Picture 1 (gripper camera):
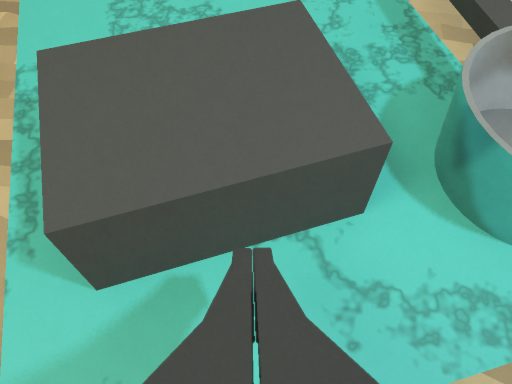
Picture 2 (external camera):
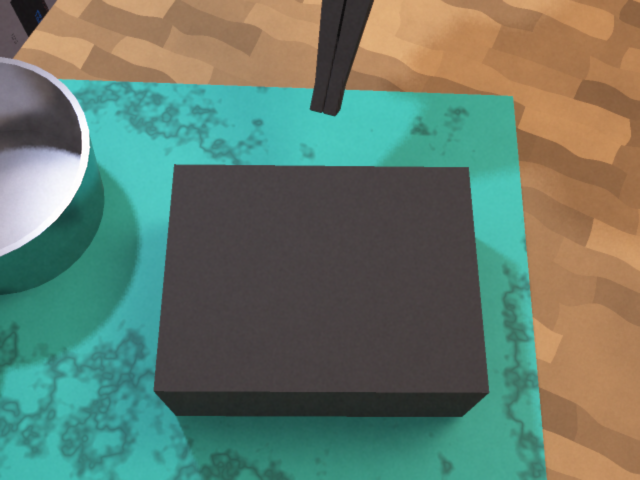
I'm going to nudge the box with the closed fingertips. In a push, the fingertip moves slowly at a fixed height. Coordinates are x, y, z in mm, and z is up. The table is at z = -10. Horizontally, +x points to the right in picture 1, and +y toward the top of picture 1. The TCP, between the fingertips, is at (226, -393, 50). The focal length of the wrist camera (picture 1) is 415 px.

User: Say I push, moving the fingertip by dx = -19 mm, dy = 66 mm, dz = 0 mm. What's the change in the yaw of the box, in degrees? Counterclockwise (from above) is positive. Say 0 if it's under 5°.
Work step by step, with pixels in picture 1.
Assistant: The push goes from (252, 268) to (214, 139).
In picture 1, it goes mostly up.
The center of mass is at (205, 134). Projected to the push's height, it's at (199, 99).
The push's line passes through the center of mass.
Pushing up, through the center of mass, slides it with almost no turn.
Answer: 0

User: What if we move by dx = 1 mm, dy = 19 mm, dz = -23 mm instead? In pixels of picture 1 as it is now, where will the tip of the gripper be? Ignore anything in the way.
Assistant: (255, 249)

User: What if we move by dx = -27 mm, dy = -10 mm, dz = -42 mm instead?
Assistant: (195, 324)

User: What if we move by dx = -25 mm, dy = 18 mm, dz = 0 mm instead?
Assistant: (191, 228)

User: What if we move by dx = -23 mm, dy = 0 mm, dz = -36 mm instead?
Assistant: (205, 299)

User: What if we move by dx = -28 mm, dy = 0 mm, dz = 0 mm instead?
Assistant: (182, 268)

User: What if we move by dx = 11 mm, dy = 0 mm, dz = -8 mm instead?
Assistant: (280, 276)
